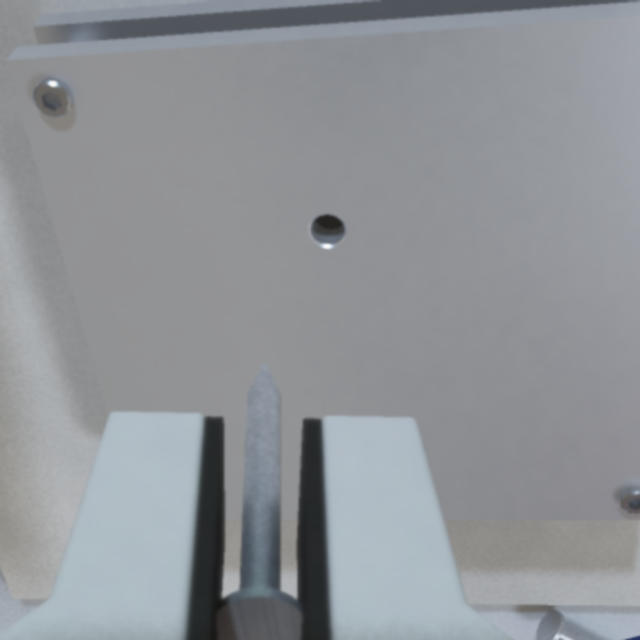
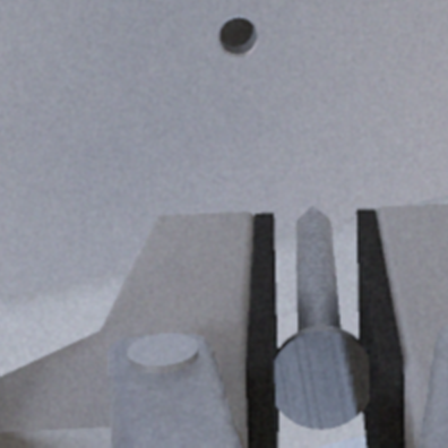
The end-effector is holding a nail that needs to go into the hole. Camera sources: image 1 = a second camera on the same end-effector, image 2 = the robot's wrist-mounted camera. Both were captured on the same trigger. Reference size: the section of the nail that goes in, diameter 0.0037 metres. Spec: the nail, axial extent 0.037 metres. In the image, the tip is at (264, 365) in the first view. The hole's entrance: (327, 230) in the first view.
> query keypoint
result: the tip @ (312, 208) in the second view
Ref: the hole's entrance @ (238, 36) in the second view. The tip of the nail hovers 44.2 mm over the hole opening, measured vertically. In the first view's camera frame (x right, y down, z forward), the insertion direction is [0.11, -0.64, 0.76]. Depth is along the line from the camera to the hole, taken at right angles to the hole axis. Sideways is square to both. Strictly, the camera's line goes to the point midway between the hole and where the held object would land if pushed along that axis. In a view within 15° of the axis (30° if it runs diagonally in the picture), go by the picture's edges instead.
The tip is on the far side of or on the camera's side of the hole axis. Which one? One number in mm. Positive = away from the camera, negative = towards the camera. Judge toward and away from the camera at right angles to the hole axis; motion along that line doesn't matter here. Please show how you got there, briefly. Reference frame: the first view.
The first view: tip at (264, 365), hole at (327, 230)
The second view: tip at (312, 208), hole at (238, 36)
Let g be the gap along the axis, d the offset away from the first view's camera, and s the offset to the right in the first view
s ≈ -4.5 mm
In the first view it looks 15.8 mm out along the axis: 0.51 g + 0.86 d + 0.02 s = 15.8
In the second view it looks 19.5 mm out along the axis: 0.25 g - 0.87 d - 0.43 s = 19.5
Solving: g = 43.9 mm, d = -7.6 mm
Answer: -7.6

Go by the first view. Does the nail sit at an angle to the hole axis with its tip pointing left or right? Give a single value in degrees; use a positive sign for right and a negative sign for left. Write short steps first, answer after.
Tip at (264, 365)
30 mm back along its center line: (260, 567)
If it were straight, that would be at (220, 565)
The difference has a component of 40.0 px right
At about 11.05 px/mm, that's 40.0 / 11.05 = 3.6 mm
Its back end leans asin(3.6 / 30) = 7° that way, so its tip points left
Answer: -7
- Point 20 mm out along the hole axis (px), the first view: (314, 307)
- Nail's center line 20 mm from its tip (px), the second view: (317, 289)
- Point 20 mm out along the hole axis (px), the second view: (253, 74)
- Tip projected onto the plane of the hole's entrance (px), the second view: (266, 93)
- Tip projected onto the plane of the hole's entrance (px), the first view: (306, 178)

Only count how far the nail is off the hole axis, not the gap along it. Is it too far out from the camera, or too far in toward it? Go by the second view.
Too far out from the camera, 8.9 mm.

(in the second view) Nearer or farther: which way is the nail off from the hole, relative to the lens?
Farther
